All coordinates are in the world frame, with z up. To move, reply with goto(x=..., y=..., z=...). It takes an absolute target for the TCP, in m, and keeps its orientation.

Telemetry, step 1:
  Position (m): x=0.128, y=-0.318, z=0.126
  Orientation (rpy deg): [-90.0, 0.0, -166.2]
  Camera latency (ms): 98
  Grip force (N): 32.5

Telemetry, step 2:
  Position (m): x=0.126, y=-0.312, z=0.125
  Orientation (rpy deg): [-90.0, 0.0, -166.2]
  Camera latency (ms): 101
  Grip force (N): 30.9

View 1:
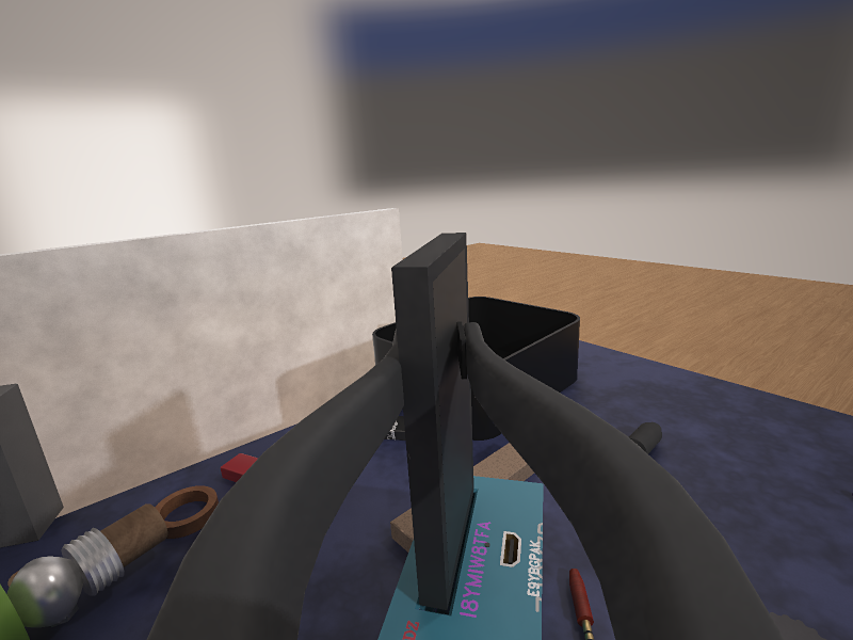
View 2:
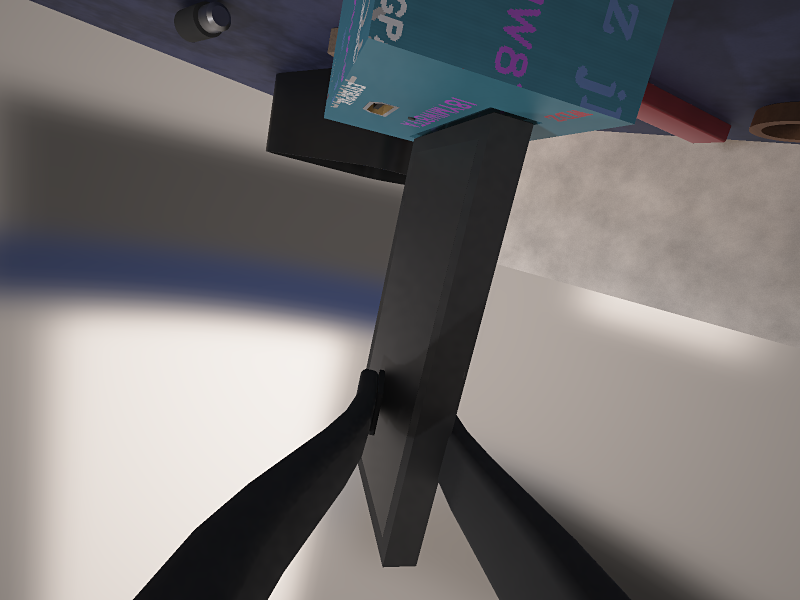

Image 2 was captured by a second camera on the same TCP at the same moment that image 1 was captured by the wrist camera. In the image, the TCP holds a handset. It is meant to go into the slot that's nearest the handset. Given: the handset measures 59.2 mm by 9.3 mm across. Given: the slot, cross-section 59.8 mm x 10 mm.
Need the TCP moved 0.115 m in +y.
goto(x=0.126, y=-0.197, z=0.125)

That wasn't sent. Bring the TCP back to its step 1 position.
goto(x=0.128, y=-0.318, z=0.126)

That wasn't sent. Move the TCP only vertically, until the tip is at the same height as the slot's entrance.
goto(x=0.126, y=-0.312, z=0.125)
